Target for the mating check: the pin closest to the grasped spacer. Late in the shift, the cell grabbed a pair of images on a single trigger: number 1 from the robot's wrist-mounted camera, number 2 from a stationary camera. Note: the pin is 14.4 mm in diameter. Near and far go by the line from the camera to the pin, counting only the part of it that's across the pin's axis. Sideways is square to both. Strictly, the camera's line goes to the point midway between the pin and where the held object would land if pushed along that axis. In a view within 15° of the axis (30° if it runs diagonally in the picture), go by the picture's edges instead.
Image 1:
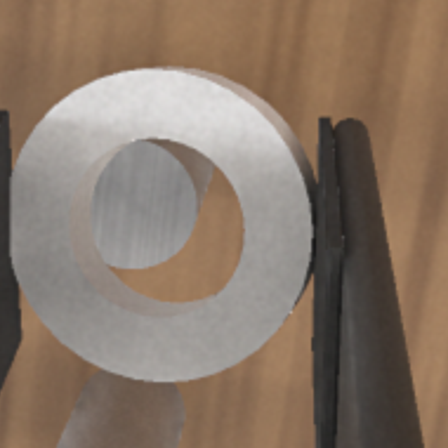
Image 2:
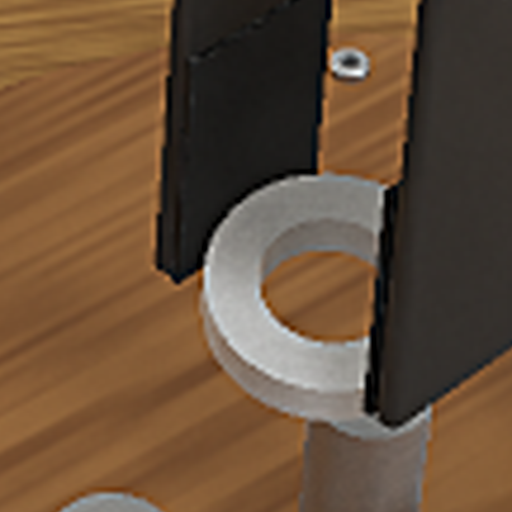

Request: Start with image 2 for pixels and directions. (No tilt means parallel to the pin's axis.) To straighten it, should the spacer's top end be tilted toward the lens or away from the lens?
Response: Away from the lens, 12 degrees.

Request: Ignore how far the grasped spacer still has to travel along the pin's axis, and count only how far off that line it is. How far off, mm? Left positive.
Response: 5.9 mm

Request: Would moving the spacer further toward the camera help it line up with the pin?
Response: Yes

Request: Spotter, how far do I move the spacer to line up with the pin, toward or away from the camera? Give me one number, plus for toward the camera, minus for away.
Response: +2.1 mm
